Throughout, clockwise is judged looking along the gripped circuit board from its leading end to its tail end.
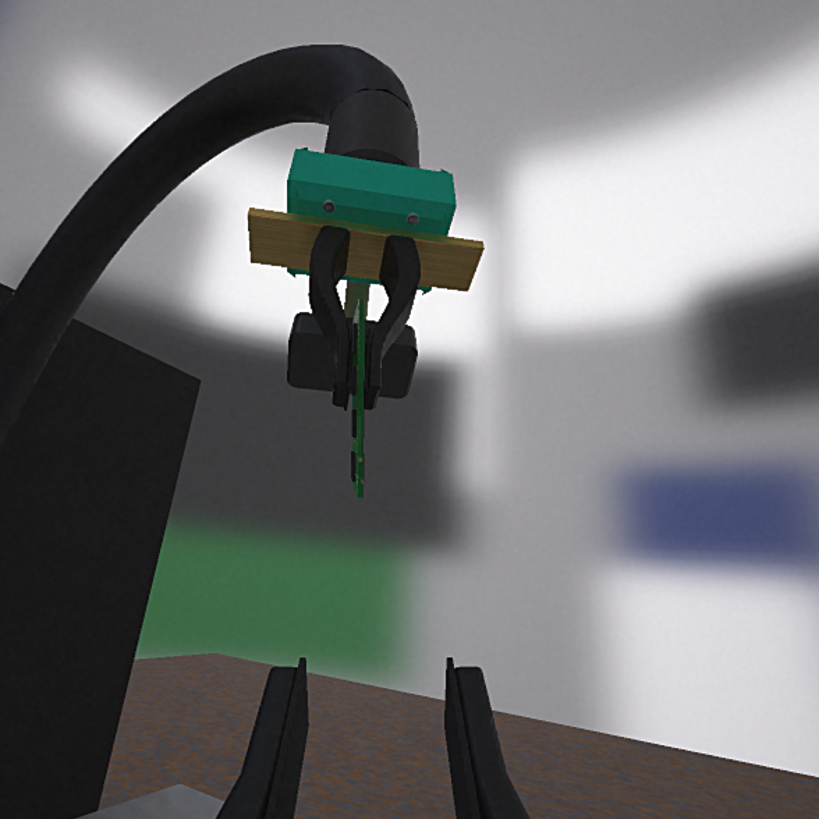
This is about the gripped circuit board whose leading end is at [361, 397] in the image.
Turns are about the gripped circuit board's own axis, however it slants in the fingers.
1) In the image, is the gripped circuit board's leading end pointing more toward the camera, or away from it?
Toward
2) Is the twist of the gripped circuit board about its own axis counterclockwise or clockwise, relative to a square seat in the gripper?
Counterclockwise
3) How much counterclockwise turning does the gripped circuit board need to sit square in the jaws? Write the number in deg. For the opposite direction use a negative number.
-6
